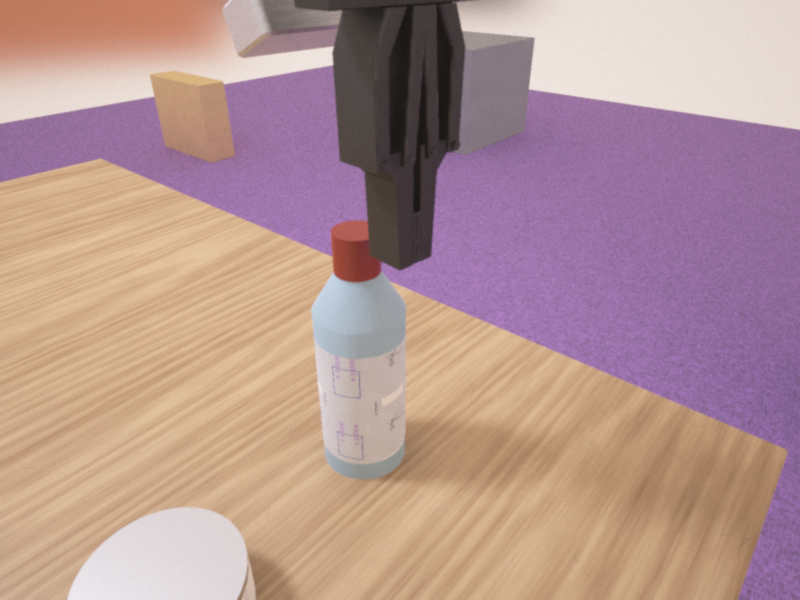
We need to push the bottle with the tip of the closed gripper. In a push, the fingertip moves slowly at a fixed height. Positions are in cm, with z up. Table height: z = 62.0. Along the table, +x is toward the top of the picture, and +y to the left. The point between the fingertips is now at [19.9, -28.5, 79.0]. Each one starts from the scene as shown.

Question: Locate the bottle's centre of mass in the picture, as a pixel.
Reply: [361, 370]

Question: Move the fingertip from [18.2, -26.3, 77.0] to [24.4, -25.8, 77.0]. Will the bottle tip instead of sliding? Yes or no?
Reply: Yes

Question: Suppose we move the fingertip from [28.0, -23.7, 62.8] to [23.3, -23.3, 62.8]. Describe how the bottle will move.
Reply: It slides along, and stays upright.

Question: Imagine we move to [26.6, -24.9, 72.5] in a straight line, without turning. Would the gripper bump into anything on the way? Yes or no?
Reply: Yes
